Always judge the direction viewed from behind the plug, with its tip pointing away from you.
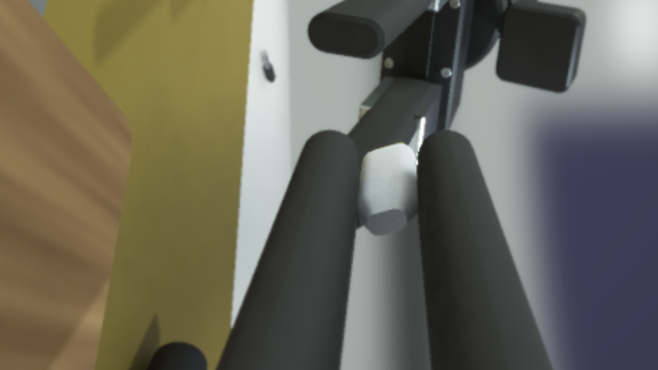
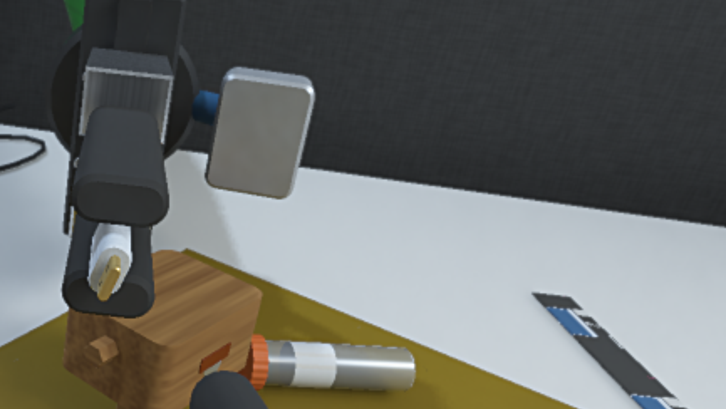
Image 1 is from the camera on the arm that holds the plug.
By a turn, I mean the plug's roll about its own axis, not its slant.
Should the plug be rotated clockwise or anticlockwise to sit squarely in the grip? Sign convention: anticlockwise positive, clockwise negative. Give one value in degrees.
-16.8

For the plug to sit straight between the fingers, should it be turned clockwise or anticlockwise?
clockwise

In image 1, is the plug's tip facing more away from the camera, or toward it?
away
